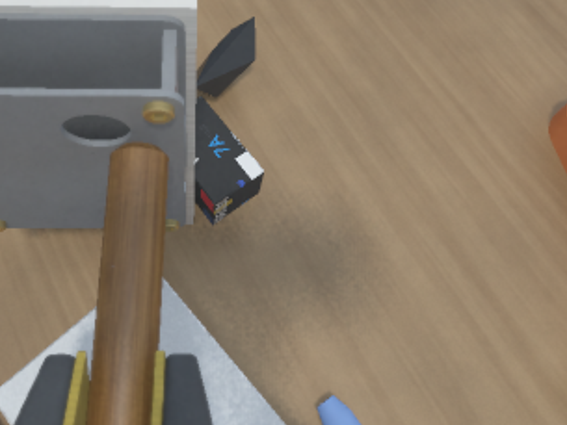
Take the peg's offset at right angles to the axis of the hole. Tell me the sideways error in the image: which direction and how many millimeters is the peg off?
Right, 10.3 mm
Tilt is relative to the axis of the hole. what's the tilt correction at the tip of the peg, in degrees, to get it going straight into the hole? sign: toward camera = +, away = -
-6°
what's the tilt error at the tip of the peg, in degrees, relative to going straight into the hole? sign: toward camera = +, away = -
+6°
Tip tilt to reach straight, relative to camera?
6° away from the camera.
